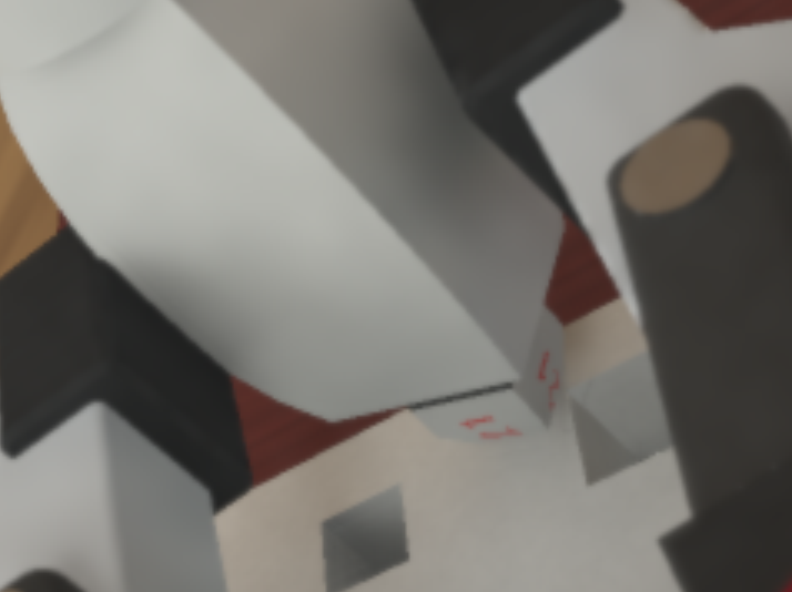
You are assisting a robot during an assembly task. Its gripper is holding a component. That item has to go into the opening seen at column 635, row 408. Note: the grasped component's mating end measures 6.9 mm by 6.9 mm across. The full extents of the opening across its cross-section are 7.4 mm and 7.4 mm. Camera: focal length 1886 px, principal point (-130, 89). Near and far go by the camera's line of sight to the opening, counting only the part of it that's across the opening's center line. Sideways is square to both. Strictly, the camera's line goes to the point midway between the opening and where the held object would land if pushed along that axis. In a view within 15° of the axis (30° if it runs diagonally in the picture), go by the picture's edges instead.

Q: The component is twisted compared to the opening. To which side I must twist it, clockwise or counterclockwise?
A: Counterclockwise
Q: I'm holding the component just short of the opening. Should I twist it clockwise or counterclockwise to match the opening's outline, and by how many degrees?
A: Counterclockwise, 19.3 degrees.
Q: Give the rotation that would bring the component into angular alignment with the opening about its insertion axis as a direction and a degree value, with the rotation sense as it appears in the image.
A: anticlockwise 19.3 deg
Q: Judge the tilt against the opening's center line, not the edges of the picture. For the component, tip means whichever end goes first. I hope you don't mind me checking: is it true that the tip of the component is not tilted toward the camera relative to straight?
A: No
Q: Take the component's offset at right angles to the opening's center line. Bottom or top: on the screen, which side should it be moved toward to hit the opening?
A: top
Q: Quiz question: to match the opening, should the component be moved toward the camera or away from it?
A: Toward it
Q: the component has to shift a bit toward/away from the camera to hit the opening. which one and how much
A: toward, 6.0 mm
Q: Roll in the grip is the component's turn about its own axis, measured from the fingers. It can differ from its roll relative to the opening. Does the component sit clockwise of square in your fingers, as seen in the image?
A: Yes
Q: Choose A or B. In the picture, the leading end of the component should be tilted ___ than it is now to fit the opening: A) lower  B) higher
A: B
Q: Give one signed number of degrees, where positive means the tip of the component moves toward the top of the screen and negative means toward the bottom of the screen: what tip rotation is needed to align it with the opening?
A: 3.1
